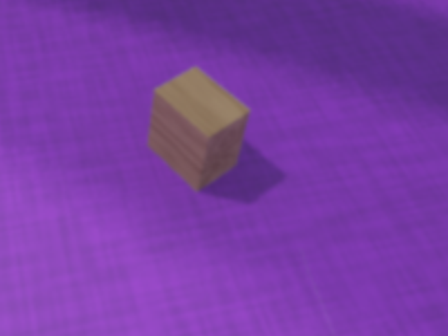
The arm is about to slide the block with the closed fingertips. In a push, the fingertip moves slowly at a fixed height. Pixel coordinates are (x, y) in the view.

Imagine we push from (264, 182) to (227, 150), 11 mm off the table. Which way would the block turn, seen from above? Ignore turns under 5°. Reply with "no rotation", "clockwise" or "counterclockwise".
counterclockwise
